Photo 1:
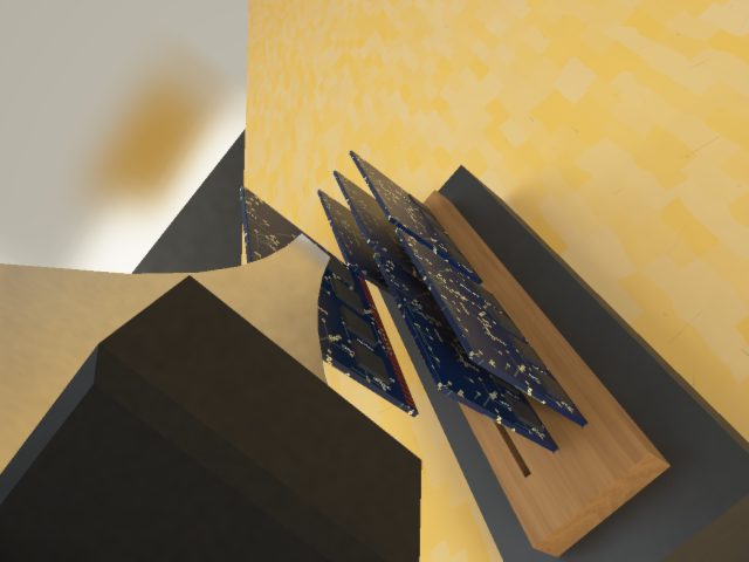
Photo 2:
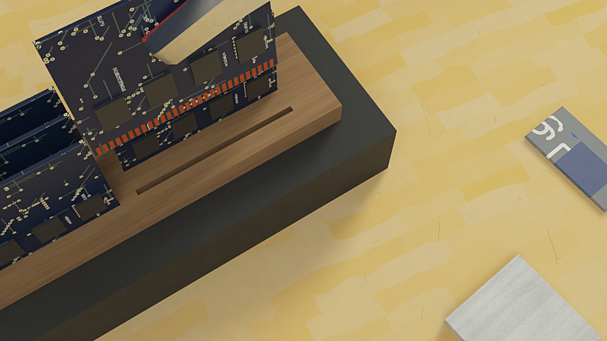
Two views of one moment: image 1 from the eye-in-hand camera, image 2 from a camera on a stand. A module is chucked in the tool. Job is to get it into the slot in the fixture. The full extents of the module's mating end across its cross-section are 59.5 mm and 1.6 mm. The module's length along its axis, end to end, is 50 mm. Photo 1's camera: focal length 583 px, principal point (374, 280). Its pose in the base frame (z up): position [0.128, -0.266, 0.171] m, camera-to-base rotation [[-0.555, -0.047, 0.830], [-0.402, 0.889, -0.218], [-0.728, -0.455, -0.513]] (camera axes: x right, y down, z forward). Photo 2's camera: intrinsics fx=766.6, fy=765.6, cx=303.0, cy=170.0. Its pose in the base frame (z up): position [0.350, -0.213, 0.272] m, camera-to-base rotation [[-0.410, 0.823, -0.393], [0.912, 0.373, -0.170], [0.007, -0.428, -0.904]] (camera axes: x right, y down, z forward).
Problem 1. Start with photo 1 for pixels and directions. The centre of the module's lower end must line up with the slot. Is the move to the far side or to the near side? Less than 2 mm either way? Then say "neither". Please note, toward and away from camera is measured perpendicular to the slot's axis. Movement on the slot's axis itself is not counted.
Near side
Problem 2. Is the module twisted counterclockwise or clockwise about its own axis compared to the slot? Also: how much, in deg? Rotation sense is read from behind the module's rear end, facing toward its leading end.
Clockwise, 1 degree
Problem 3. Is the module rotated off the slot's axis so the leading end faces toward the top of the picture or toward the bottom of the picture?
Down
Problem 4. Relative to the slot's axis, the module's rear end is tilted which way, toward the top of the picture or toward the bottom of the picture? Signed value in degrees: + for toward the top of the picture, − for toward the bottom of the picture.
5
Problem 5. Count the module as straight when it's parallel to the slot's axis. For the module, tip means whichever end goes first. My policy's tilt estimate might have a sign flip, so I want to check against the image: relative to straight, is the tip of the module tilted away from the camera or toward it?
The tip is tilted away from the camera.
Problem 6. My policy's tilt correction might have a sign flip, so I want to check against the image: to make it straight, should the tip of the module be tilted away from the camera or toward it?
The tip should be tilted toward the camera.
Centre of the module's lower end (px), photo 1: (386, 338)
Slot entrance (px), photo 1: (482, 396)
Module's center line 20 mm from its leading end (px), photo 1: (336, 302)
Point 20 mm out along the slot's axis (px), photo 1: (438, 371)
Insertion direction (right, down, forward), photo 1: [0.73, 0.45, 0.51]
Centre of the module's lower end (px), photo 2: (188, 108)
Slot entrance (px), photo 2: (216, 149)
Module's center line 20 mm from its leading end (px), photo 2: (175, 65)
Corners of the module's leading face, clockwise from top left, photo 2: (97, 152), (272, 62), (275, 66), (99, 156)
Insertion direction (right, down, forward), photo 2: [-0.01, 0.43, 0.90]
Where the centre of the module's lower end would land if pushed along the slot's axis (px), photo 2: (202, 162)
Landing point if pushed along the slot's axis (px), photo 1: (470, 386)
